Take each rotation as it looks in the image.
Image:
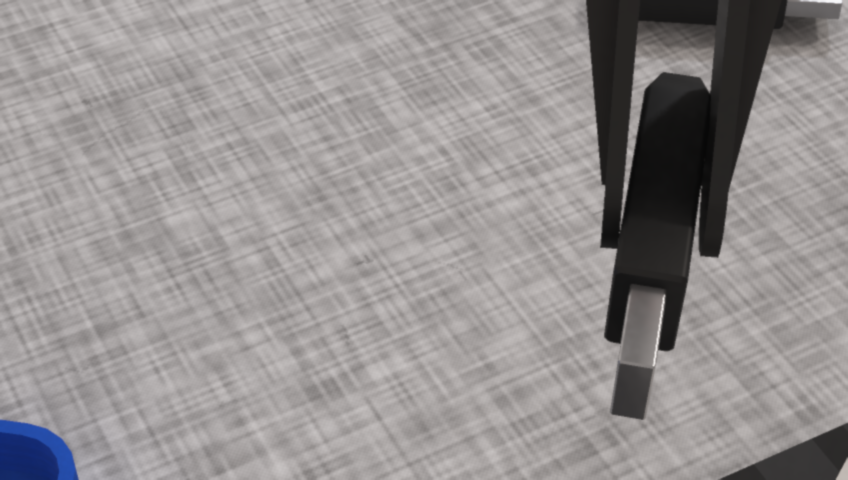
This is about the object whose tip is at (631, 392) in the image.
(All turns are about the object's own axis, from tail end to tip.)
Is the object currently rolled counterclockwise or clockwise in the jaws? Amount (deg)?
1.8° clockwise
